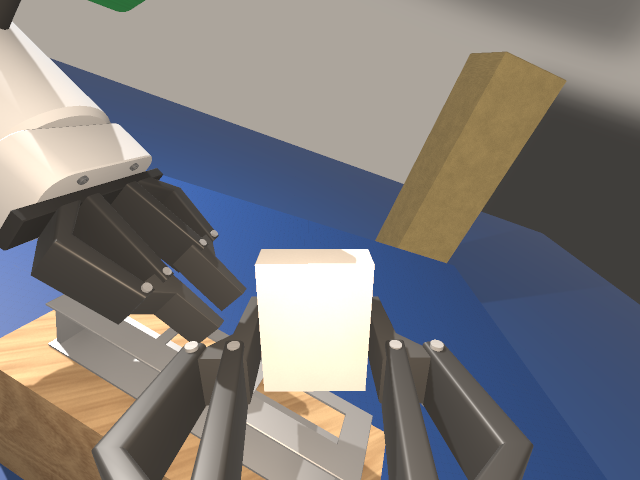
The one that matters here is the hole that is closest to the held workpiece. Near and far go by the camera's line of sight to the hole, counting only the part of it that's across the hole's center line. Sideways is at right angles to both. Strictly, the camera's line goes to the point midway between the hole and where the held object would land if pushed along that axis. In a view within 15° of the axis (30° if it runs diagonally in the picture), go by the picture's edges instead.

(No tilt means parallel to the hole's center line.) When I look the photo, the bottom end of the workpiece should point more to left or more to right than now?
left
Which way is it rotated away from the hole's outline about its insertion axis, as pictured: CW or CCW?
CCW
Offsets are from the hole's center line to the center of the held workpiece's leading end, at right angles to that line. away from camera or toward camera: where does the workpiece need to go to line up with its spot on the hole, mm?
away from camera, 5.1 mm
